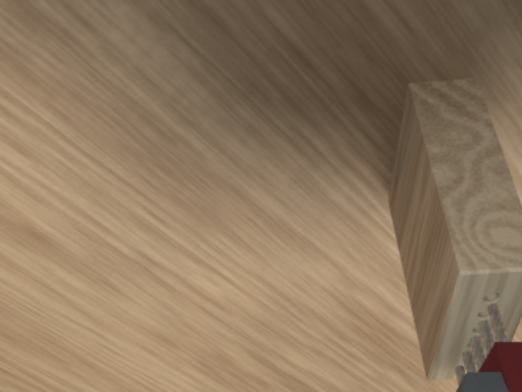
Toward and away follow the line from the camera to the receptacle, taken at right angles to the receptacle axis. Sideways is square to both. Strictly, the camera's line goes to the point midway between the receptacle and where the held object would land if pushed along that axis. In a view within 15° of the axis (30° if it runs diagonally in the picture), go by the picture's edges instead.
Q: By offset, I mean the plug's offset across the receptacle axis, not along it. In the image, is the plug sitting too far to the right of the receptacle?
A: No
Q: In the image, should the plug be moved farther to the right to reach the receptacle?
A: Yes
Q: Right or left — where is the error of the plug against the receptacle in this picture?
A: Left
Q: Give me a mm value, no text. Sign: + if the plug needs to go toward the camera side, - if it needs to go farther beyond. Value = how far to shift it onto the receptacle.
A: -3
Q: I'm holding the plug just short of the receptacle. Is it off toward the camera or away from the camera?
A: It's off toward the camera.
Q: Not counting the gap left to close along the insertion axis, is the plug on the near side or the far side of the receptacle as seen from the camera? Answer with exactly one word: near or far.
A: near
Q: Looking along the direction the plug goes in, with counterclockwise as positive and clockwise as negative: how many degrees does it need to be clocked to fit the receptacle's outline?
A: 6°
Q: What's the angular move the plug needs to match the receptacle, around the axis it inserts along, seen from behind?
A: 6 degrees counterclockwise
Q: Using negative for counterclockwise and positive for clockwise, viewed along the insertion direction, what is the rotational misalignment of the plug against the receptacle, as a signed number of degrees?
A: +6°
